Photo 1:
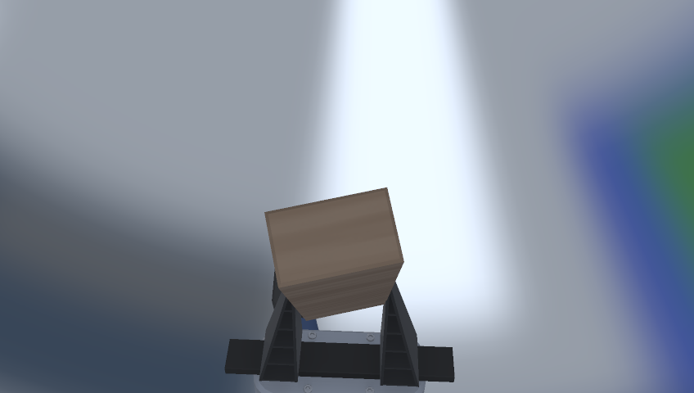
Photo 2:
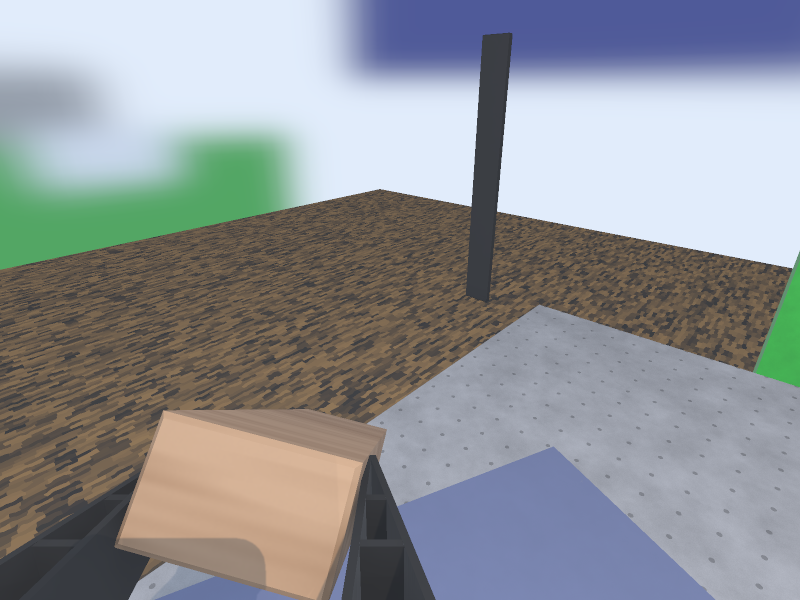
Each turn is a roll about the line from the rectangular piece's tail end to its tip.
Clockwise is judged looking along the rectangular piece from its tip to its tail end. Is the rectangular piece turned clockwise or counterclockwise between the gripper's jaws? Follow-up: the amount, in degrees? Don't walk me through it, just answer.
14° counterclockwise
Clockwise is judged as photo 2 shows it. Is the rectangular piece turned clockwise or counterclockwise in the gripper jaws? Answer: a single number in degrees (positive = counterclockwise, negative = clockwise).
-14
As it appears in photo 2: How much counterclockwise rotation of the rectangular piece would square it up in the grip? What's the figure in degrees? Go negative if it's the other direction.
+14
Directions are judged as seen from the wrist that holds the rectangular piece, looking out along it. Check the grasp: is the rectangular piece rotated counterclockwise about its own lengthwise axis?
no
